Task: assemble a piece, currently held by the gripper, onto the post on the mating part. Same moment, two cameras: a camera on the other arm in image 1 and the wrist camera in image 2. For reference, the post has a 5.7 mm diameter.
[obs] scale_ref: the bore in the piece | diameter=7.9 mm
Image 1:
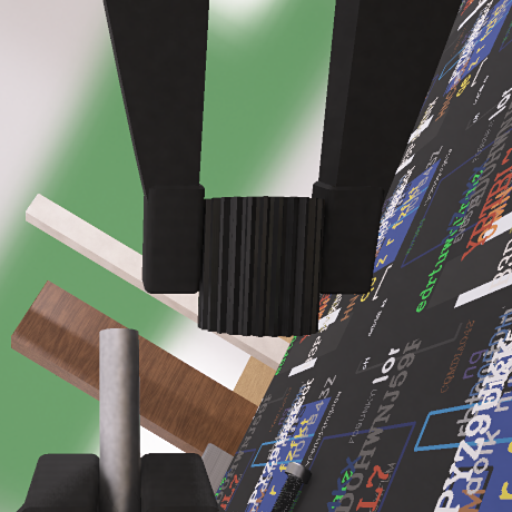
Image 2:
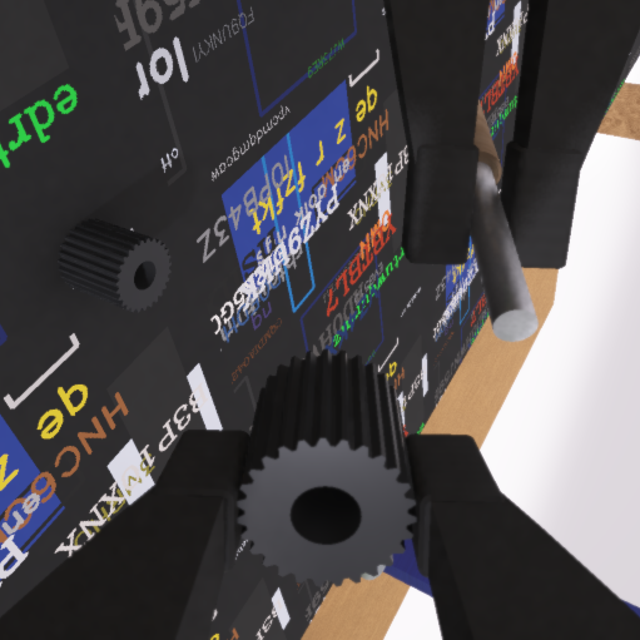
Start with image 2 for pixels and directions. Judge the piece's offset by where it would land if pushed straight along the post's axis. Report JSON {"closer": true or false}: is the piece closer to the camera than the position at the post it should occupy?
{"closer": false}
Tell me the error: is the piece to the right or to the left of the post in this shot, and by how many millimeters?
To the left, 26 millimeters
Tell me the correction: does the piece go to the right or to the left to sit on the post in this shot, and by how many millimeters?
To the right, 26 millimeters
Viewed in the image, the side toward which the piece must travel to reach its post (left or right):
Right
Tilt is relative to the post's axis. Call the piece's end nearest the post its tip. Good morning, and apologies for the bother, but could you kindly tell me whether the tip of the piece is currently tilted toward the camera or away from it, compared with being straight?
Away
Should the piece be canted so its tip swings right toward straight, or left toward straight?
Right
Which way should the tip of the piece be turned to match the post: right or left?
Right
